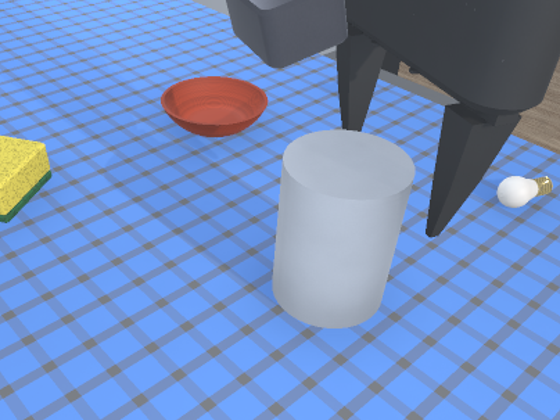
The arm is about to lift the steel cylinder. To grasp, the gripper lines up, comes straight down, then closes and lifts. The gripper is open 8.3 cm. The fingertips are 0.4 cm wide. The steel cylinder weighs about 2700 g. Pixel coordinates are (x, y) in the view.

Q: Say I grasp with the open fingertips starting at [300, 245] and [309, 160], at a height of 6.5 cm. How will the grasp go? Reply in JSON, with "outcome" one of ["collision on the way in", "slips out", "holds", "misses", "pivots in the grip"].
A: {"outcome": "slips out"}
